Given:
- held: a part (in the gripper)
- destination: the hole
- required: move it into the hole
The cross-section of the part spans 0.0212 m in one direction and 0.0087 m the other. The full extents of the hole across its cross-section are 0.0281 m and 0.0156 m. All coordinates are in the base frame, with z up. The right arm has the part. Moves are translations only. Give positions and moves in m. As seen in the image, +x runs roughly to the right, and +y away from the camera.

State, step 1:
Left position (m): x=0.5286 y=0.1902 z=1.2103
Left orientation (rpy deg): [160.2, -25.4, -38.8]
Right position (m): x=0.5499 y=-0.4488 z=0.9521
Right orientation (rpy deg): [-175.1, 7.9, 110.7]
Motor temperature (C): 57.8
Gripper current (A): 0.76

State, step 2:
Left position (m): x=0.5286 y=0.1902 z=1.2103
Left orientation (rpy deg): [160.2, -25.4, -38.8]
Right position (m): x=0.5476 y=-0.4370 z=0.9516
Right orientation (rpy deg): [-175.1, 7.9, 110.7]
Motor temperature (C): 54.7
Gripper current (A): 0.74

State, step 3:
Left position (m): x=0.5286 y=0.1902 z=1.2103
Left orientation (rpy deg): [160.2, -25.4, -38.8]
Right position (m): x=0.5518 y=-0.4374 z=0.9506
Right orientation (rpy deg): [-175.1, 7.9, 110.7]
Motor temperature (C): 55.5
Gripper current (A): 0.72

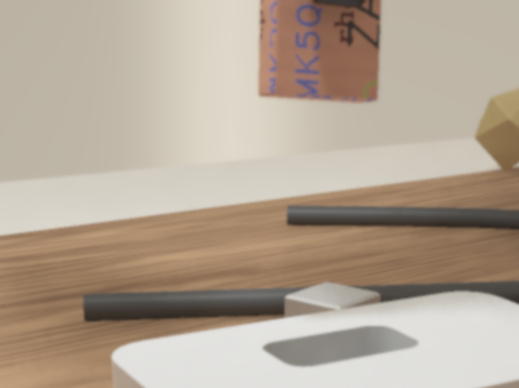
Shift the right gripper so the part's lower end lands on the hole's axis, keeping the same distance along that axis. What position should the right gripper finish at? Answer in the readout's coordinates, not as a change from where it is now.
x=0.5555 y=-0.4531 z=0.9506

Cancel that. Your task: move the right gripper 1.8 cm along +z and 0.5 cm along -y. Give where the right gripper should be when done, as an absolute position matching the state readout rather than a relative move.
x=0.5518 y=-0.4424 z=0.9686

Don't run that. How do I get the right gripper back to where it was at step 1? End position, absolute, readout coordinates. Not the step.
x=0.5499 y=-0.4488 z=0.9521
